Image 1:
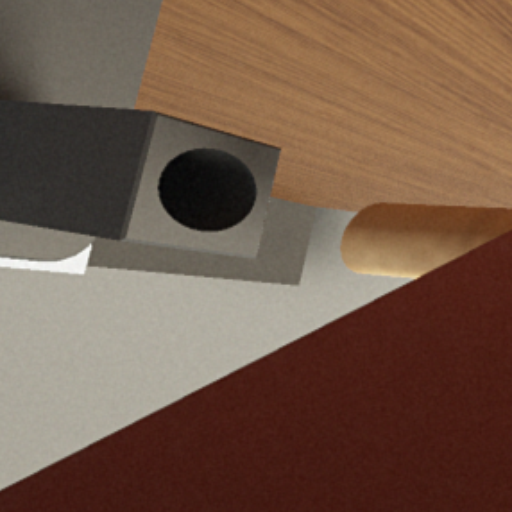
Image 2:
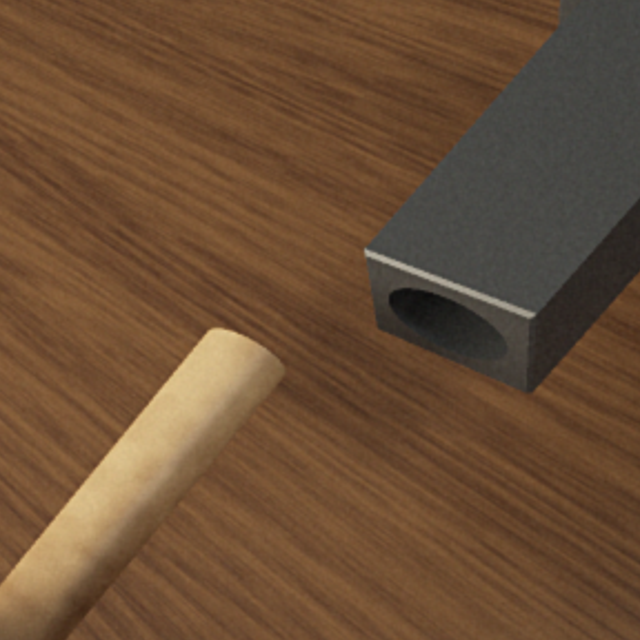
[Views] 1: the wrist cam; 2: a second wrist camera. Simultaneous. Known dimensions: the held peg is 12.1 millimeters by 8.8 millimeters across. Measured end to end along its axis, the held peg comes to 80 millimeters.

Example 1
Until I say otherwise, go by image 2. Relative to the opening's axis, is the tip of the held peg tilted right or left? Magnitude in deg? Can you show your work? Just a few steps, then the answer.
Tip at (245, 353)
30 mm back along its center line: (78, 556)
If it were straight, that would be at (73, 550)
The difference has a component of 6.8 px right
At about 8.73 px/mm, that's 6.8 / 8.73 = 0.8 mm
Its back end leans asin(0.8 / 30) = 2° that way, so its tip points left
So: left, 2 degrees
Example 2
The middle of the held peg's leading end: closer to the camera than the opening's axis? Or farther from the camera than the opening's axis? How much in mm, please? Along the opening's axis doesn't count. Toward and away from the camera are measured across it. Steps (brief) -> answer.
Image 2: tip at (245, 353), opening at (445, 324)
Image 1: tip at (374, 237), opening at (210, 190)
Let g be the gap along the axis, d the offset away from image 2's camera, and s the offset to the right in image 2
s ≈ -14.2 mm
In image 2 it looks 13.7 mm out along the axis: 0.9 g + 0.44 d + 0.03 s = 13.7
In image 1 it looks 3.5 mm across the axis (down is positive): -0.87 d - 0.5 s = 3.5
Solving: g = 13.7 mm, d = 4.1 mm
So: farther, 4.1 mm
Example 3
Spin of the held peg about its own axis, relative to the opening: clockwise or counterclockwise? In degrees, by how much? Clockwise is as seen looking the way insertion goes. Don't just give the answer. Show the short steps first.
Across its tip, its midline runs from (222, 329) to (268, 376)
Matched to the opening, that would run from (236, 334) to (253, 371)
So it's rolled about 30° counterclockwise
So: counterclockwise, 30 degrees
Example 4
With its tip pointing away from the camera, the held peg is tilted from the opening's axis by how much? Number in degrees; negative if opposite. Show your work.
If it were straight, the held peg would be seen about 71° from end-on
It's seen about 73° from end-on
Its back end leans 73 - 71 = 2° farther from the camera, so its tip points closer to the camera
So: -2
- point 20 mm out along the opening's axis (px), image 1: (332, 205)
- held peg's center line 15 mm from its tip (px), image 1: (468, 243)
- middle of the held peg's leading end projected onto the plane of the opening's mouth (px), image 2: (324, 263)
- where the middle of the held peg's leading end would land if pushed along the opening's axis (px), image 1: (298, 226)
